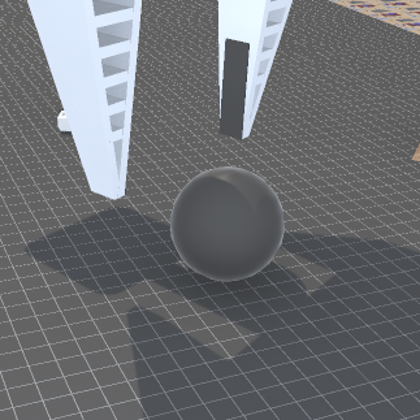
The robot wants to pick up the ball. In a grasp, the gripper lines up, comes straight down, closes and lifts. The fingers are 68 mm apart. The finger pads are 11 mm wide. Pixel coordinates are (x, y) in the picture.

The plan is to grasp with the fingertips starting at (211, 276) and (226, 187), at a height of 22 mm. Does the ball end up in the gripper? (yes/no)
yes
